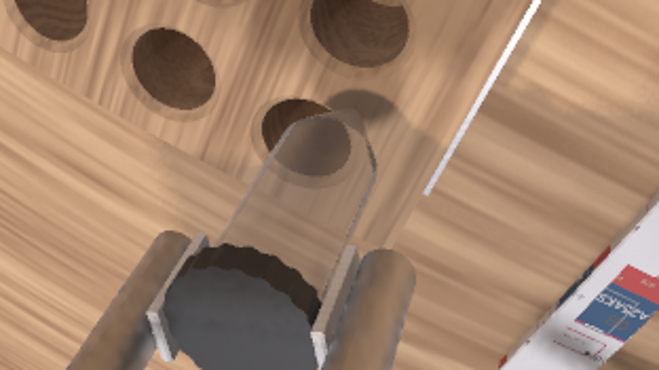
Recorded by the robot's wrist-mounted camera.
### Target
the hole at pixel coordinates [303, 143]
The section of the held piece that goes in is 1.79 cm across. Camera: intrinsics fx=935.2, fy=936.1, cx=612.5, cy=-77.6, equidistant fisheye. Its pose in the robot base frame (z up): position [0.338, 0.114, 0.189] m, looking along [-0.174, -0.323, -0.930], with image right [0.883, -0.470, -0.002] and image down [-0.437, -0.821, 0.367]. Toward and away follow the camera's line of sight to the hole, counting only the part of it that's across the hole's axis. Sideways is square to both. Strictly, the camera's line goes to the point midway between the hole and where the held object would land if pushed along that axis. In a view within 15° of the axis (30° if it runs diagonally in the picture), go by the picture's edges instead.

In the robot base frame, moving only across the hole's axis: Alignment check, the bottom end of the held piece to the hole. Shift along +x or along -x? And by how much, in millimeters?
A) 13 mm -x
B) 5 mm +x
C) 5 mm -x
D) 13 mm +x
A

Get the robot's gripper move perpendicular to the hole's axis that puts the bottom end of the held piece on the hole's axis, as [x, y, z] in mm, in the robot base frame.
[-13.4, -1.5, 0.0]

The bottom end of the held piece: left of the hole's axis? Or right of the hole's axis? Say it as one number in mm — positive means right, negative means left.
6

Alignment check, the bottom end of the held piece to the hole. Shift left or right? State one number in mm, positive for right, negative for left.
-6

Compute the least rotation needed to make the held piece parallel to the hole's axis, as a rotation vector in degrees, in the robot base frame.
[4, -2, 0]

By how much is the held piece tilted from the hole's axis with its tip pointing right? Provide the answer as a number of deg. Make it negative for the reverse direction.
2

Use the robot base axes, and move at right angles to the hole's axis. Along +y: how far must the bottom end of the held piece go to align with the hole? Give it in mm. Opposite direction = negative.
-2

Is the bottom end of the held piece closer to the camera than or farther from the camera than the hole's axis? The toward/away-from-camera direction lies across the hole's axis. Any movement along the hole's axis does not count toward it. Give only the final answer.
closer

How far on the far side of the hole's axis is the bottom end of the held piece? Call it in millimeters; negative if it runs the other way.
-12

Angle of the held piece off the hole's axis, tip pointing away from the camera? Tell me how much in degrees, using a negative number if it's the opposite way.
4

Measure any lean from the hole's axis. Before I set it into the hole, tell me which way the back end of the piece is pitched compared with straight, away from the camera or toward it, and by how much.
Toward the camera by 4°

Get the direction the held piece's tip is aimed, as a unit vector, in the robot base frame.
[-0.04, -0.08, -1.00]
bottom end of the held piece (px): [349, 118]
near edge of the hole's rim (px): [318, 109]
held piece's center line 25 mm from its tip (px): [312, 190]
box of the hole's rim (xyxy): [258, 103, 348, 181]
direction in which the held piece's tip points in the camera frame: [0.00, -0.28, 0.96]
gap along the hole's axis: 2 mm
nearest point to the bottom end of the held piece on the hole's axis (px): [300, 149]
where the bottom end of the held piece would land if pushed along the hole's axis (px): [352, 113]
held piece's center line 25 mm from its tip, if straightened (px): [314, 201]
